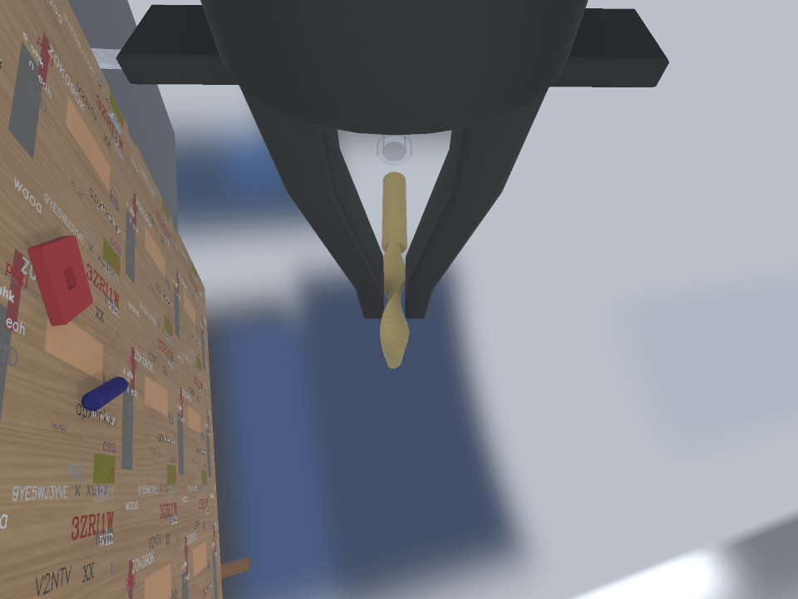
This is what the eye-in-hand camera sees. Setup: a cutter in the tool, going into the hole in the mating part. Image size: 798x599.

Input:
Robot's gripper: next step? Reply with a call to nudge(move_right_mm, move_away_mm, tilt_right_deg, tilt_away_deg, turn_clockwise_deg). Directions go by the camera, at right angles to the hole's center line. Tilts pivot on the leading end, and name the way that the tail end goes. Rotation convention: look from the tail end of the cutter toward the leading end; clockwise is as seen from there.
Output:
nudge(0.0, 0.0, 0, 0, 0)
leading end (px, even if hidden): x=394, y=179
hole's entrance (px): x=394, y=151
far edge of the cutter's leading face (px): x=394, y=186
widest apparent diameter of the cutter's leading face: 18 px
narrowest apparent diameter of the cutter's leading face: 14 px
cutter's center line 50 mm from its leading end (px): x=394, y=255
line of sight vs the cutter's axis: 42 deg
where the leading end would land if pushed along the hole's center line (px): x=394, y=151
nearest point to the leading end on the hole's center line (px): x=394, y=179
